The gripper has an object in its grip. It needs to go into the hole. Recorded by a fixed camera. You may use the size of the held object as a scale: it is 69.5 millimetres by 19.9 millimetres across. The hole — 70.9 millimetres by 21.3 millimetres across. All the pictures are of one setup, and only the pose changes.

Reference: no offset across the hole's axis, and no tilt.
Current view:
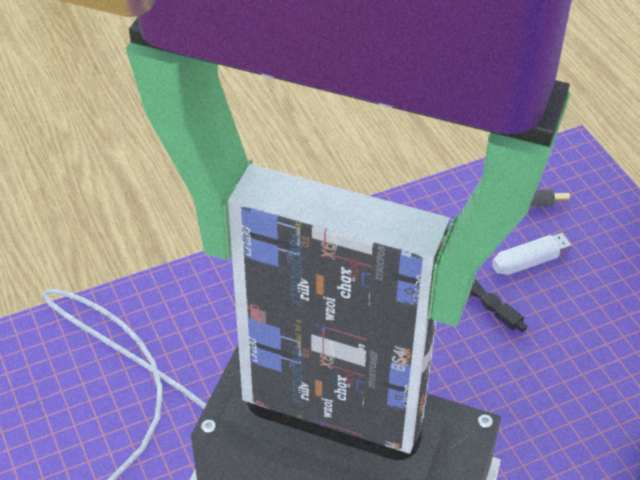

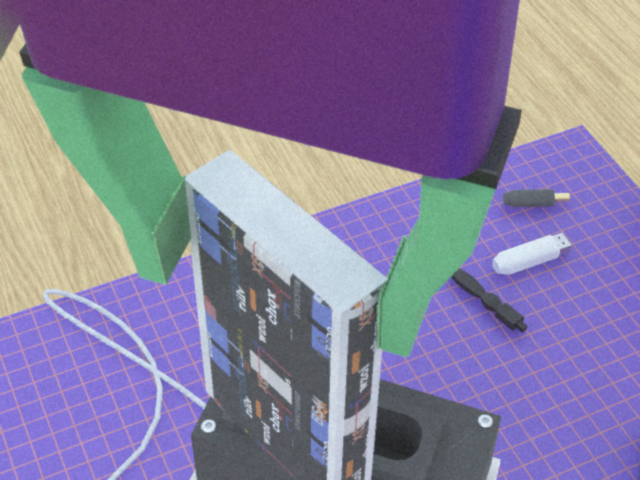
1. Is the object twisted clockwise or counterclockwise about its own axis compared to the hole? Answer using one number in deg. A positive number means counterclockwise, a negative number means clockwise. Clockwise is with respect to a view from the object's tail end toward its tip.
-27.2
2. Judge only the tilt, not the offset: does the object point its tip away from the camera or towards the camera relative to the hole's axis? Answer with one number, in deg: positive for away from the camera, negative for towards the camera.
0.5
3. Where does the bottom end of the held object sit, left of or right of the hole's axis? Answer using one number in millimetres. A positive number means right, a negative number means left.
-17.5
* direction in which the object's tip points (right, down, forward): [-0.01, 0.66, 0.75]
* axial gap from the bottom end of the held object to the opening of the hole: 29.1 mm

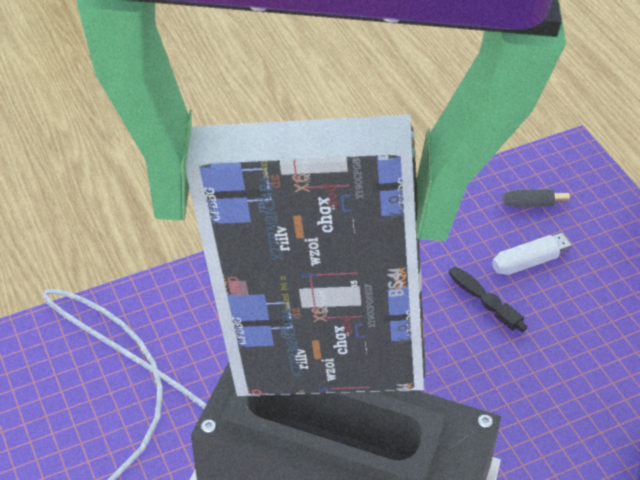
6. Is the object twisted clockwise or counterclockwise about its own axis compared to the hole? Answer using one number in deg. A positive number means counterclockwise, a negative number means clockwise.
18.7
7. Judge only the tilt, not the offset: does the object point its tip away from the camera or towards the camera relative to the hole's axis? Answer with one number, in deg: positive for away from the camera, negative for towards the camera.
-3.7
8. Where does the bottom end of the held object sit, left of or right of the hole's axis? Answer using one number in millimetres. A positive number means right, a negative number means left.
-1.2
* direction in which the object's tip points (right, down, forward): [0.09, 0.71, 0.69]
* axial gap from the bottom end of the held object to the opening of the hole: 32.1 mm
